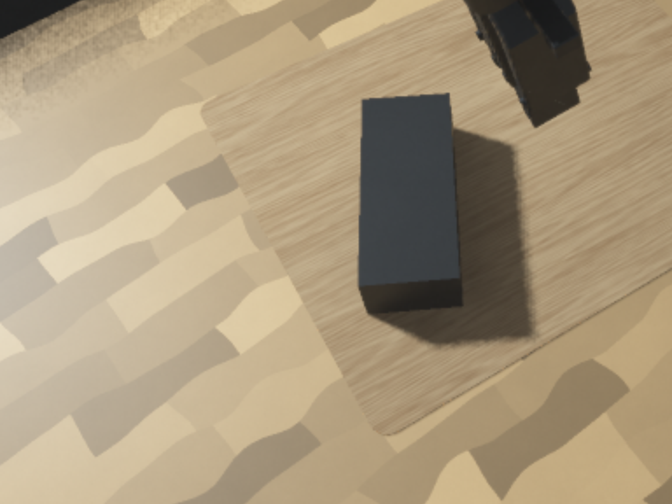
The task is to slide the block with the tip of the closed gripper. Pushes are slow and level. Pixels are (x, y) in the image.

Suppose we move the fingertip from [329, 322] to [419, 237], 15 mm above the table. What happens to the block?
It slides, and turns counterclockwise by about 20° (seen from above).
